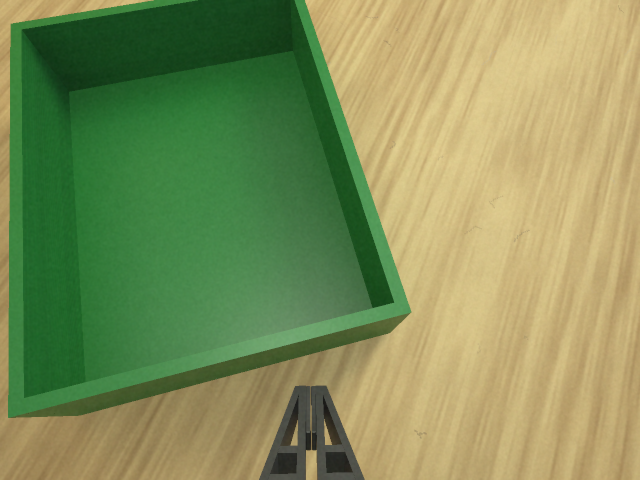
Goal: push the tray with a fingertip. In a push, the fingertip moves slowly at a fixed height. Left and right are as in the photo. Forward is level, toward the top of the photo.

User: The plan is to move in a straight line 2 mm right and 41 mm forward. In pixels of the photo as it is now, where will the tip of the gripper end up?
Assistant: (319, 259)

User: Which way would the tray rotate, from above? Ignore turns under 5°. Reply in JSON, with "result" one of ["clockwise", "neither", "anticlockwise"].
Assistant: {"result": "anticlockwise"}

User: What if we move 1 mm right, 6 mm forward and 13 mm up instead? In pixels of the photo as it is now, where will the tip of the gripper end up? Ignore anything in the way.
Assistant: (314, 369)

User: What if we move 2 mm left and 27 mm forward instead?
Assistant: (305, 302)

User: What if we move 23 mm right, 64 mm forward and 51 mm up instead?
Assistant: (415, 92)

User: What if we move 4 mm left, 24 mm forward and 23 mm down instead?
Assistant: (299, 324)

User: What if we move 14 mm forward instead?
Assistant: (311, 345)

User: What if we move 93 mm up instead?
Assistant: (310, 360)
